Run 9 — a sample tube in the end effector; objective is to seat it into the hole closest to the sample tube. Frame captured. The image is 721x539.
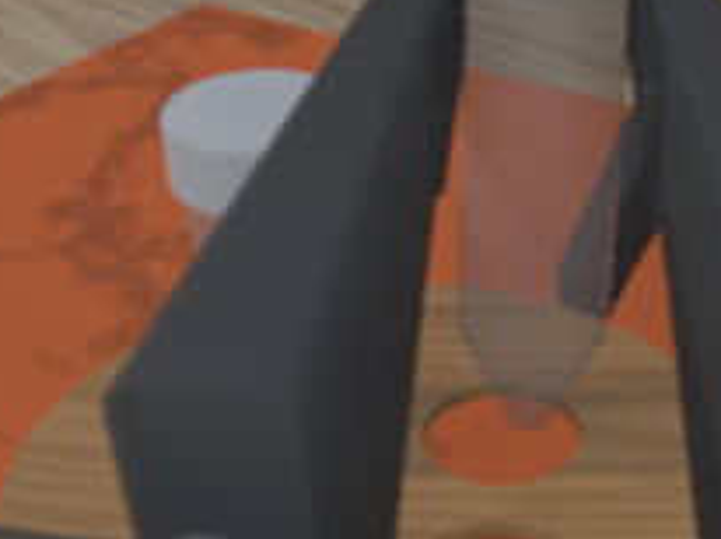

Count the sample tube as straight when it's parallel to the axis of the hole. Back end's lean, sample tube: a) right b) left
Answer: a

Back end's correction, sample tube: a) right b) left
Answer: b

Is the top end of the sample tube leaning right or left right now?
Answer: Right

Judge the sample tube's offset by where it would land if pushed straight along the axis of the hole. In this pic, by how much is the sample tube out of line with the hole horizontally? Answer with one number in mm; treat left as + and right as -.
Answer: -4 mm

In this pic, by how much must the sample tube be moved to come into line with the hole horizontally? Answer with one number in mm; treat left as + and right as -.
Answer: +4 mm
